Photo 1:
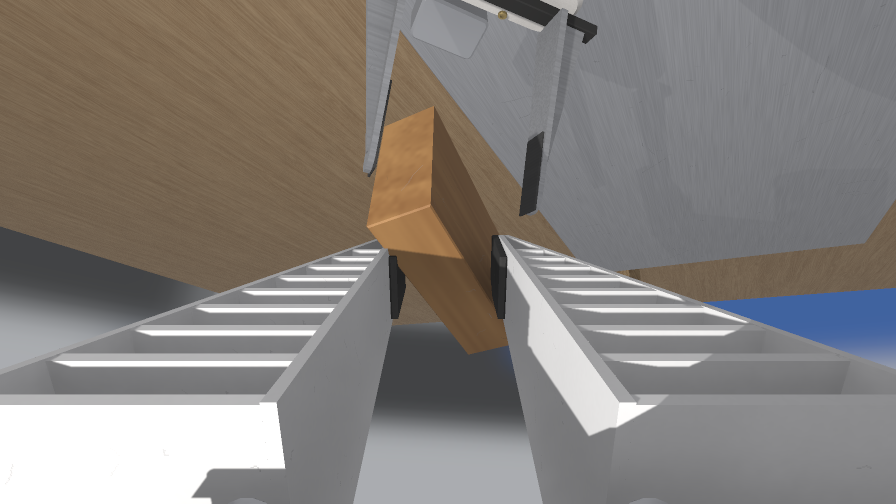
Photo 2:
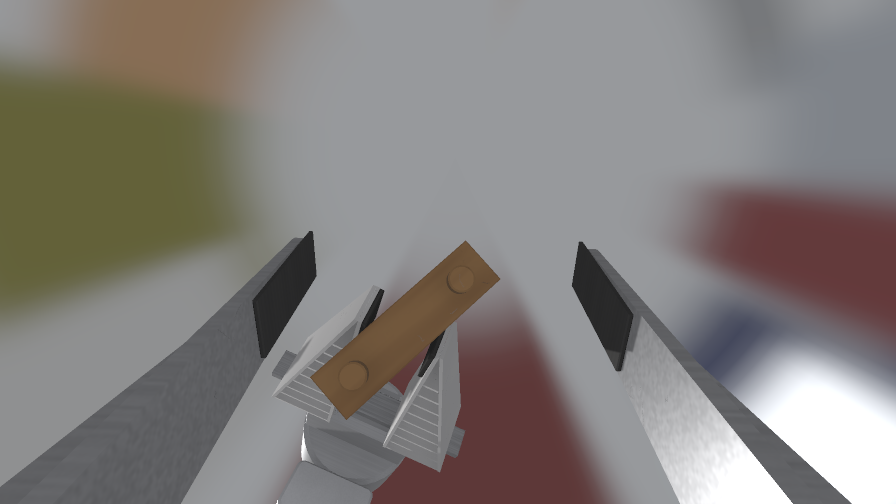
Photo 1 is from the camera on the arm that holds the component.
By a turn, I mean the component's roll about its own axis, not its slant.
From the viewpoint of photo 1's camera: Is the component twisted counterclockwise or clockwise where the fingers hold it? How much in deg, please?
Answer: Counterclockwise, 24°
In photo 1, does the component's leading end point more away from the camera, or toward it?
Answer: Away
